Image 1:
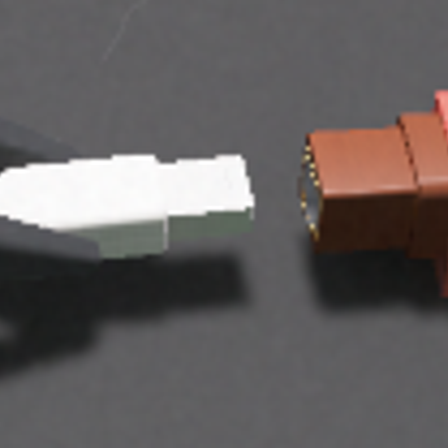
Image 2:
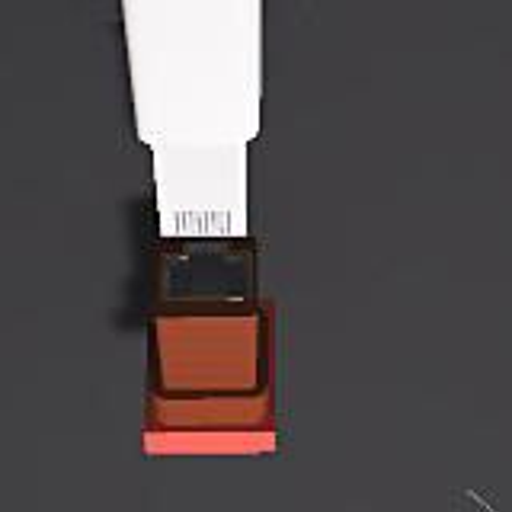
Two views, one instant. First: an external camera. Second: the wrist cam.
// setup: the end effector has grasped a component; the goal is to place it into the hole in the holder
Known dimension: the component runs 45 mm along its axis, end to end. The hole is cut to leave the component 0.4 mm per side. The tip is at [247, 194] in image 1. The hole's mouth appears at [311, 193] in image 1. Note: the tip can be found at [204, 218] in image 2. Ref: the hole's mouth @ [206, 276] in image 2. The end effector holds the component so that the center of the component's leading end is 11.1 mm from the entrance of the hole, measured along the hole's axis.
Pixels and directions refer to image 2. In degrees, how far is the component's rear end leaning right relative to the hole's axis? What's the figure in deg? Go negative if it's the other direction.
-1
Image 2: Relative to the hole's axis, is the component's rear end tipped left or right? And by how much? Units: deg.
Left, 1°
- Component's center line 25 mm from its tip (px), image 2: [194, 29]
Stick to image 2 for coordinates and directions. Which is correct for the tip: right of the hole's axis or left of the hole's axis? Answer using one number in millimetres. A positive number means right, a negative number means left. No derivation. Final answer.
0.0
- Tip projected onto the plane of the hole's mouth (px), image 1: [311, 190]
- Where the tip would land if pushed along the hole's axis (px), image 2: [207, 280]
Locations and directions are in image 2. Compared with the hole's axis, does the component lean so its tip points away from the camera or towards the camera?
Towards
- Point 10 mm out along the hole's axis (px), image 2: [204, 221]
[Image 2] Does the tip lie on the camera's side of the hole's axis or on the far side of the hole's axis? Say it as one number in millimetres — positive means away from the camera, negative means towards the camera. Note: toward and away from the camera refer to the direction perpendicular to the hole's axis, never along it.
-0.7
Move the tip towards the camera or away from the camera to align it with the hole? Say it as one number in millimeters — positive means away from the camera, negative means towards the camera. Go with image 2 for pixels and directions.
+0.7
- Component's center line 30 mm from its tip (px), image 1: [72, 212]
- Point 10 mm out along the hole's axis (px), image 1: [253, 196]
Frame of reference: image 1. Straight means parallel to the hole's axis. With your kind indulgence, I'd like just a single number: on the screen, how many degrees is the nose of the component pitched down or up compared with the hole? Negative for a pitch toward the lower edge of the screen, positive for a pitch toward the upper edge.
+2°
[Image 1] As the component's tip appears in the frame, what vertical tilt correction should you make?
Tip tilted down
